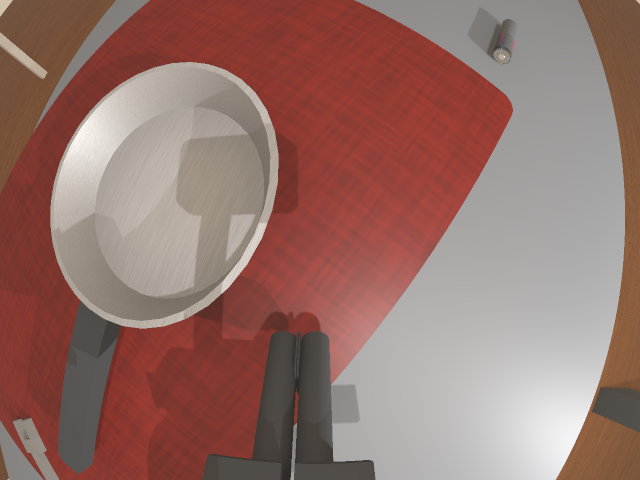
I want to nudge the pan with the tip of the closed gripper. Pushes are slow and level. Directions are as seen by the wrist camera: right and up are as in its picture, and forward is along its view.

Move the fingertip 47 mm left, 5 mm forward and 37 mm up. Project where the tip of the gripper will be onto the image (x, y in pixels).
(202, 261)

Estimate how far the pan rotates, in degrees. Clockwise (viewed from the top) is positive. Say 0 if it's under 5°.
0
